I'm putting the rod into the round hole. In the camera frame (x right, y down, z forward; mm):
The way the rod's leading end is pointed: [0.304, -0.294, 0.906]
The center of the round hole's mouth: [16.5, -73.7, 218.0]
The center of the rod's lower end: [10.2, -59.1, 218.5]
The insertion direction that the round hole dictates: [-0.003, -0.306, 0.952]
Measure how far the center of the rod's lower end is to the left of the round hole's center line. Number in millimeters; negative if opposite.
6.2

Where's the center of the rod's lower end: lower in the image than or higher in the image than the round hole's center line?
Lower

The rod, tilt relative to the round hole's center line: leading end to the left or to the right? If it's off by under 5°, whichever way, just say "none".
Right
